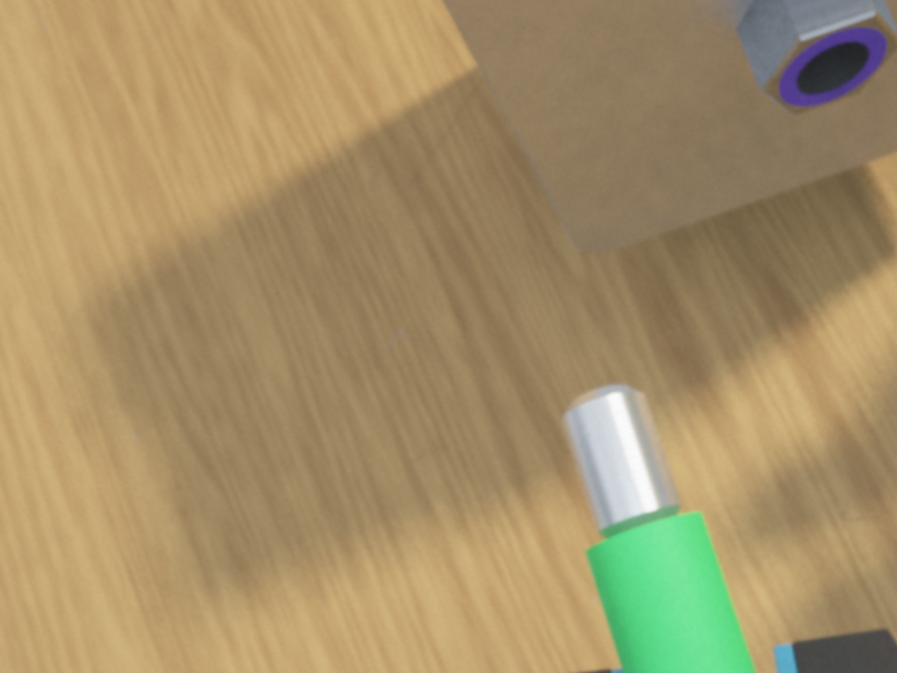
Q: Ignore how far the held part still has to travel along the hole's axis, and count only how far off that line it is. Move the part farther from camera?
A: Yes

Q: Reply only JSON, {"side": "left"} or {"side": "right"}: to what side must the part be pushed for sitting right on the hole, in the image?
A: {"side": "right"}

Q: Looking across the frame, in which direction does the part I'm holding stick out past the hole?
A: To the left.
